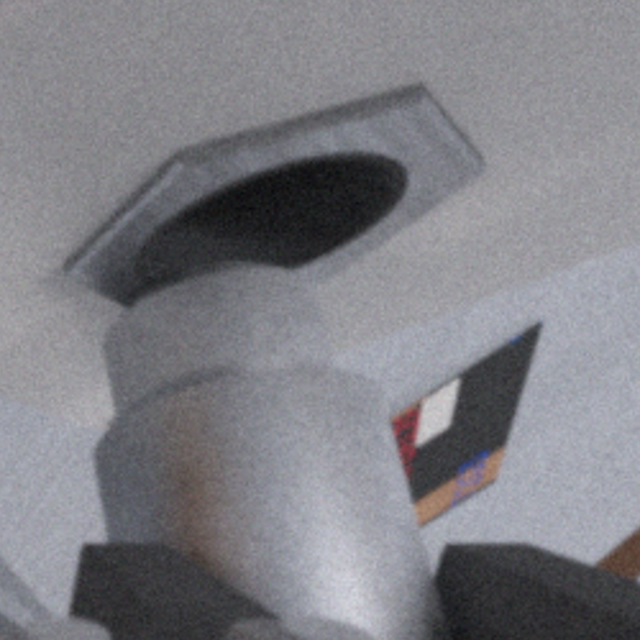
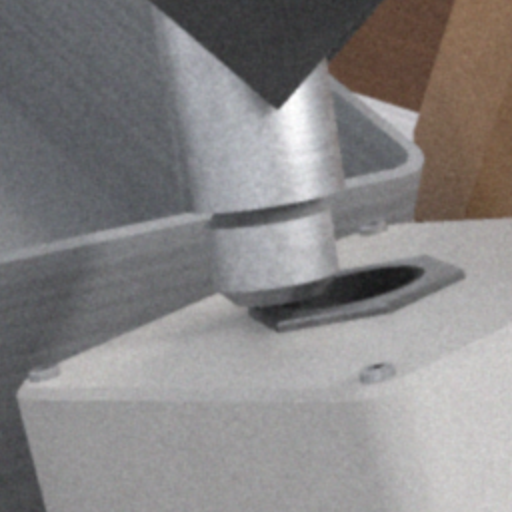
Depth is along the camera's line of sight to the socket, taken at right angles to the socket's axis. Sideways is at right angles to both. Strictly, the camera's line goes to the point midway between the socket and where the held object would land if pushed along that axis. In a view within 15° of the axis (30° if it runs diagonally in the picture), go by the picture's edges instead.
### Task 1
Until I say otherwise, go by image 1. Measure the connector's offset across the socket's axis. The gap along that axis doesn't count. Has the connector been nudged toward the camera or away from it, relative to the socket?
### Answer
Away from it
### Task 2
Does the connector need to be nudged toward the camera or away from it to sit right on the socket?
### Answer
Toward it
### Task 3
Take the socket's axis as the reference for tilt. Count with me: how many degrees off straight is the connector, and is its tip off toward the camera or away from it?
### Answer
6 degrees, away from the camera.
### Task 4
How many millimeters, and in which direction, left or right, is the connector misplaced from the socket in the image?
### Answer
6 mm, left
